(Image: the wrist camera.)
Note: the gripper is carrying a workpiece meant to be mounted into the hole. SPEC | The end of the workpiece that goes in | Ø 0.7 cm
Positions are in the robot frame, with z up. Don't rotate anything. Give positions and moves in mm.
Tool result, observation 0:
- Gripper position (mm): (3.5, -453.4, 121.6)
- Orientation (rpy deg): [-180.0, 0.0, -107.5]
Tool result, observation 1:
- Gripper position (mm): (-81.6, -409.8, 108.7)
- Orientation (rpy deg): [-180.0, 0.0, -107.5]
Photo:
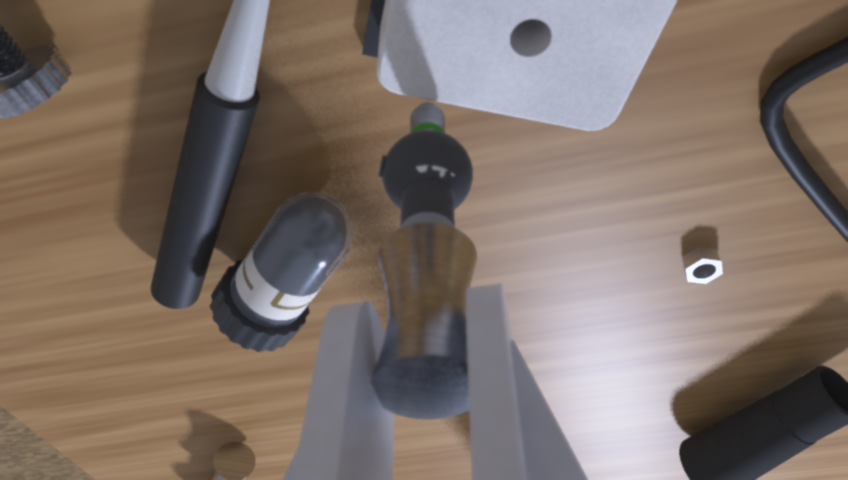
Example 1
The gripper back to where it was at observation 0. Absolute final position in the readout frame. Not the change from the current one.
(3.5, -453.4, 121.6)

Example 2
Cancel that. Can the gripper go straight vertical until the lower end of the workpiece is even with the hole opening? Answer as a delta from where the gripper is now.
(0.0, 0.0, -0.2)
